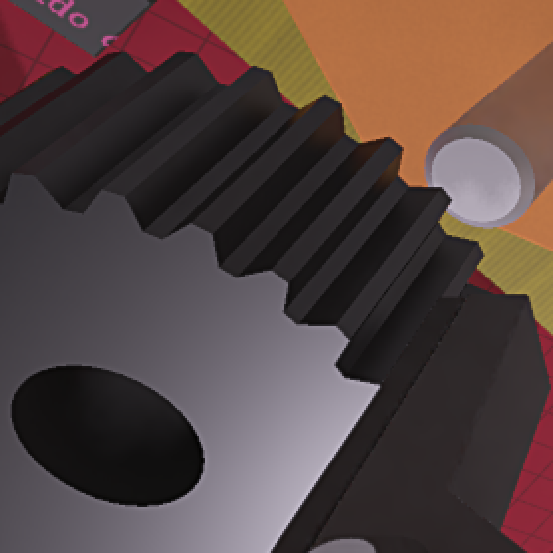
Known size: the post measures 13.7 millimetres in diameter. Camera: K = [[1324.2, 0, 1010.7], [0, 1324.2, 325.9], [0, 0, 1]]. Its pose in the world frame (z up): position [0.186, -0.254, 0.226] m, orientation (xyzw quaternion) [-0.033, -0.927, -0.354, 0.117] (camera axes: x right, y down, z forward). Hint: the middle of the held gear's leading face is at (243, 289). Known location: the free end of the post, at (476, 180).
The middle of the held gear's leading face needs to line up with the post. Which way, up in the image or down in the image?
down

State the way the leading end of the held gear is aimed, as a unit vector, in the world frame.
[-0.24, 0.13, -0.96]

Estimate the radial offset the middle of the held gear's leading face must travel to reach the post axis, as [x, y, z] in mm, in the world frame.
[-4.7, 5.2, 2.6]

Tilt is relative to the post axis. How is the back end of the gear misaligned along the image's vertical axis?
Tilted down

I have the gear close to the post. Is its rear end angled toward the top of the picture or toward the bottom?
Bottom

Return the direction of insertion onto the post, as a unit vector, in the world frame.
[-0.22, 0.27, -0.94]

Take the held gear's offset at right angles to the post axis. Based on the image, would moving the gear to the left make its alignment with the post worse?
Yes

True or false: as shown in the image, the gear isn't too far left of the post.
False
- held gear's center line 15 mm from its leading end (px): (156, 385)
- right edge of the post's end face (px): (520, 180)
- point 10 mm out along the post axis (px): (446, 209)
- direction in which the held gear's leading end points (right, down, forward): [0.00, -0.56, 0.83]
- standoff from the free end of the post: 44.8 mm
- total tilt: 8 degrees
